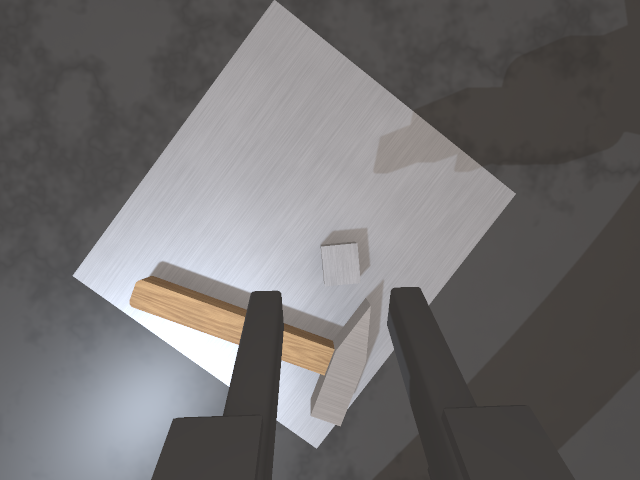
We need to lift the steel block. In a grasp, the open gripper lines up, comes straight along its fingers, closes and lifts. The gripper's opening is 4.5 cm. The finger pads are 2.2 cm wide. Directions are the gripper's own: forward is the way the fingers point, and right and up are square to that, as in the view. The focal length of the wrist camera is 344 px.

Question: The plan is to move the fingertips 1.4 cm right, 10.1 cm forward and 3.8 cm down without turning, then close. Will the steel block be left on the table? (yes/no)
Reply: no
